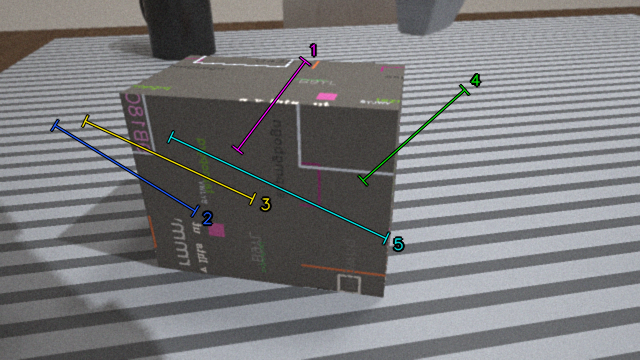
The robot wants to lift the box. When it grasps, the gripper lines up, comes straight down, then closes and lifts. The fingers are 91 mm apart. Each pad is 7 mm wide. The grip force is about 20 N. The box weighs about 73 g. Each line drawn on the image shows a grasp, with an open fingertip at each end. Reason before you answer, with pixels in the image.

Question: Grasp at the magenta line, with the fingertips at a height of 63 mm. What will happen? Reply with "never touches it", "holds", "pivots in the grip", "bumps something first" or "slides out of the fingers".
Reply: Open fingertips: (237, 149) and (305, 61)
Way in: clear.
The fingers overlap it by 5 mm from their tips.
Width at the pads: 49 mm
Once gripped, the pads press on it head-on.
Weight: about 73 g
Center of mass: (280, 167), 2 mm horizontally from the middle of where it's gripped
The pads can hold that.
Answer: holds
